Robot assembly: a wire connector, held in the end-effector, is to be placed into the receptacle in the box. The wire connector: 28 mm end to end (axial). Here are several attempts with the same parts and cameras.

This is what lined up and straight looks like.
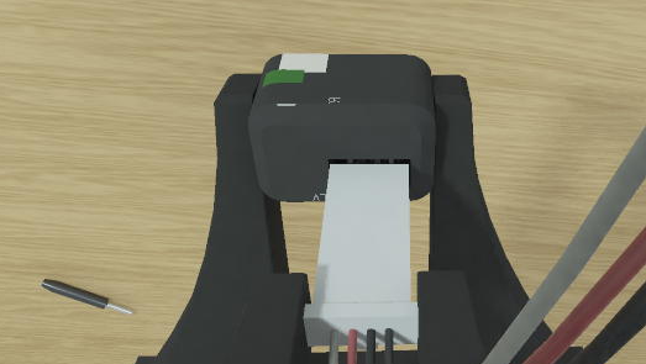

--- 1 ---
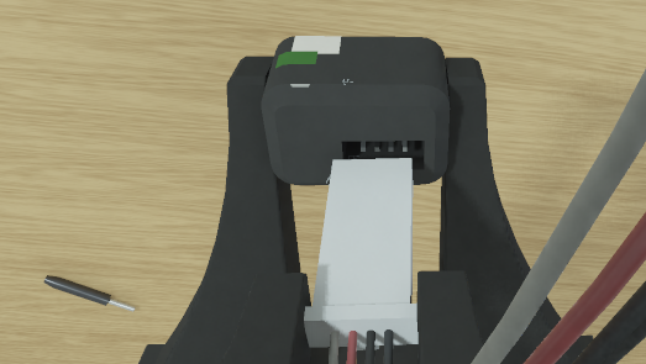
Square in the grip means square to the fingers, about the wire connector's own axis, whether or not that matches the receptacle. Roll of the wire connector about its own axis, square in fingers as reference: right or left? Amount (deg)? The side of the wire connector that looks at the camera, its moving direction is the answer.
Left, 3 degrees
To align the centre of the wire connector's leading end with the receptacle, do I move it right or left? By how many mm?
Right, 1 mm
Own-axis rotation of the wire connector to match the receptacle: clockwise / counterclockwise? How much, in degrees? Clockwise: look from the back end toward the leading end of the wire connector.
Clockwise, 3 degrees
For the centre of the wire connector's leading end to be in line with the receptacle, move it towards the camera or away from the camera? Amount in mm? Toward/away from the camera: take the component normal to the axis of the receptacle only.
Towards, 1 mm
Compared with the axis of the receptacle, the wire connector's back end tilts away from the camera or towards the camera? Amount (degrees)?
Away, 3 degrees
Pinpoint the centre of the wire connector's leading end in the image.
[373, 169]

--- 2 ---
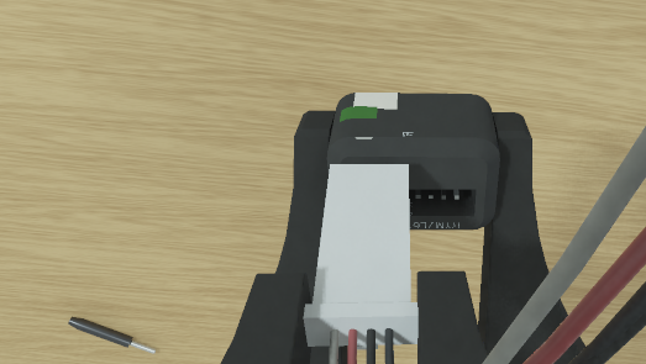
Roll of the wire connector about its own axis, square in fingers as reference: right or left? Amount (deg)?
0 degrees
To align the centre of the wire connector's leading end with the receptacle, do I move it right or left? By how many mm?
Right, 10 mm
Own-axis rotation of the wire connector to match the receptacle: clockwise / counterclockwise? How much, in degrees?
0 degrees
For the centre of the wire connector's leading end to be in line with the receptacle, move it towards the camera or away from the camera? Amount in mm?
Away, 7 mm
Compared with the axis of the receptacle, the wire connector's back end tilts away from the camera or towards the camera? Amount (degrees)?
Away, 4 degrees
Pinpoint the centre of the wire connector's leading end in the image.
[370, 175]

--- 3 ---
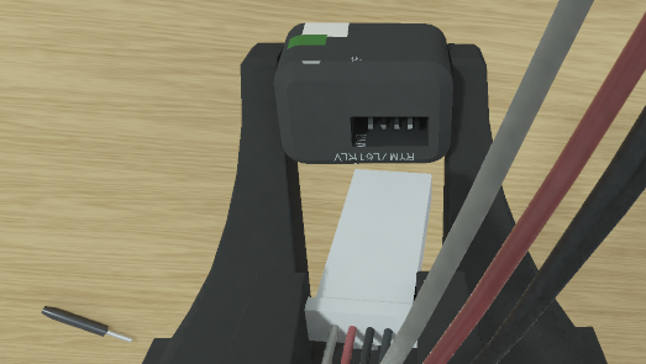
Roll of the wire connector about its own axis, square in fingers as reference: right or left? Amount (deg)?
0 degrees
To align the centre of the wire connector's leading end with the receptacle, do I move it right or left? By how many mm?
Left, 1 mm
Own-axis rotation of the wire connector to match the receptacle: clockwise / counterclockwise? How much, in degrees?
0 degrees
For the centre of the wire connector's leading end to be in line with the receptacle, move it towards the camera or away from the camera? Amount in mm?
Towards, 4 mm
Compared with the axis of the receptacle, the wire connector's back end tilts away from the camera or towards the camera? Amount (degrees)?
0 degrees
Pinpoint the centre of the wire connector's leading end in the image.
[394, 183]

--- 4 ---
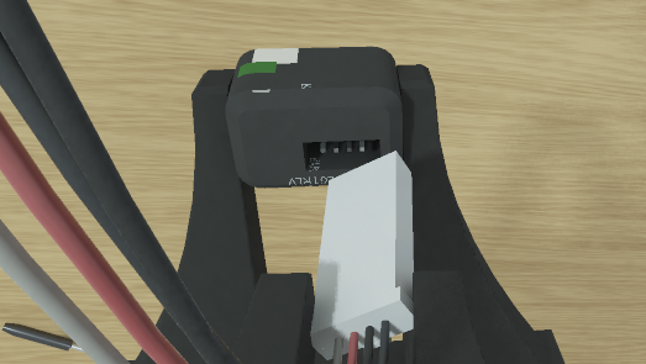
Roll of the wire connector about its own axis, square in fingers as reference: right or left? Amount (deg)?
Left, 29 degrees
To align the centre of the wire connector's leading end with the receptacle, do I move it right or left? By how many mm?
Left, 4 mm
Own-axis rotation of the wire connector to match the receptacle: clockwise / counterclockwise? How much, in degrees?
Clockwise, 29 degrees
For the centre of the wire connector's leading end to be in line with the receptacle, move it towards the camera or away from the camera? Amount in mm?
Away, 2 mm
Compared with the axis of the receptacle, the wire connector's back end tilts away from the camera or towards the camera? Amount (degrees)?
Away, 3 degrees
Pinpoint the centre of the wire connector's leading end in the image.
[370, 175]
